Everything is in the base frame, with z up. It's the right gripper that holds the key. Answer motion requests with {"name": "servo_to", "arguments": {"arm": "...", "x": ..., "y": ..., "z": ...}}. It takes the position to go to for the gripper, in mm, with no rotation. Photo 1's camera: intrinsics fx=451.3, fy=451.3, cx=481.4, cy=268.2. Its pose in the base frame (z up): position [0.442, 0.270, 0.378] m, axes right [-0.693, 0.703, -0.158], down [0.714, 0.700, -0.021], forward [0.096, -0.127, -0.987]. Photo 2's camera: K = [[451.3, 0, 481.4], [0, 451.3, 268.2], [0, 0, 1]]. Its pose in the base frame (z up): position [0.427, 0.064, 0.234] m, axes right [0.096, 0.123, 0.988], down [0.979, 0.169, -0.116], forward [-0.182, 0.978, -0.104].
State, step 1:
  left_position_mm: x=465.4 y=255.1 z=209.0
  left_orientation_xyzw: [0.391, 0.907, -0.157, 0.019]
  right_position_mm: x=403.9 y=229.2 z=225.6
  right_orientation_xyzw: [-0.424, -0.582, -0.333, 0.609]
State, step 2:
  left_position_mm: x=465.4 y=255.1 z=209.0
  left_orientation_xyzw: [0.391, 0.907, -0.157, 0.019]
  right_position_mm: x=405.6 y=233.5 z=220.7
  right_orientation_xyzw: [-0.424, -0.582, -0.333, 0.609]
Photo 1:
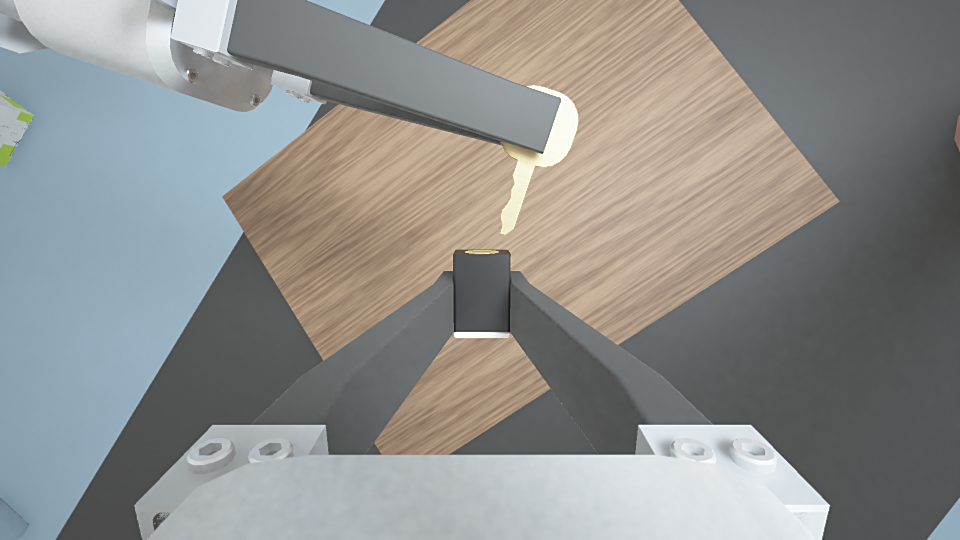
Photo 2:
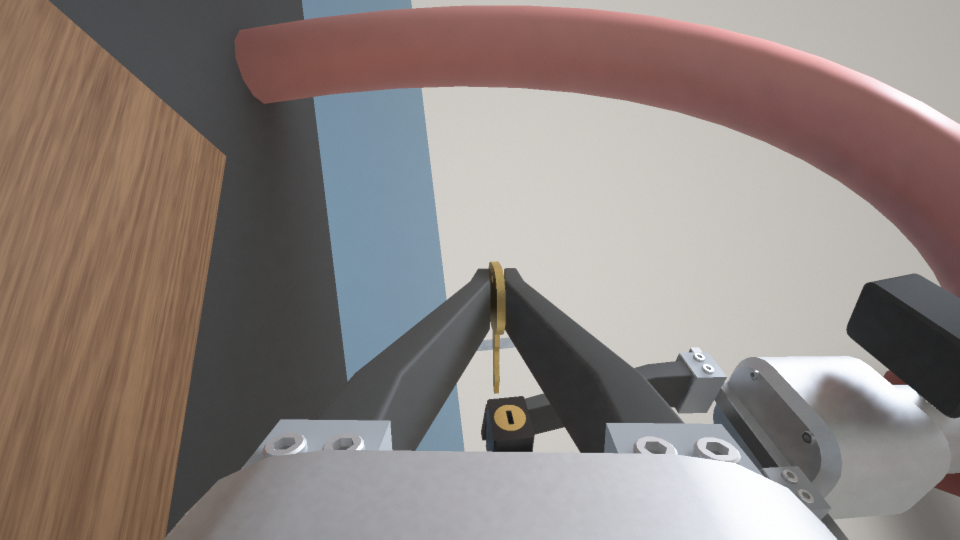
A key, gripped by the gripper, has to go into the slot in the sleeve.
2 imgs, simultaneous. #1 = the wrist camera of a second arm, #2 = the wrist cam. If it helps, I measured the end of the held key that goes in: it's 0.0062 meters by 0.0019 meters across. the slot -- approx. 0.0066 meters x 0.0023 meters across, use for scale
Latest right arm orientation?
[-0.424, -0.582, -0.333, 0.609]

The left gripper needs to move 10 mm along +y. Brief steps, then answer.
Now at x=465.4 y=255.1 z=209.0
Move by x=0.0 y=10.0 z=0.0
x: 465.4 + 0.0 = 465.4
y: 255.1 + 10.0 = 265.1
z: 209.0 + 0.0 = 209.0
So: {"name": "servo_to", "arguments": {"arm": "left", "x": 465.4, "y": 265.1, "z": 209.0}}
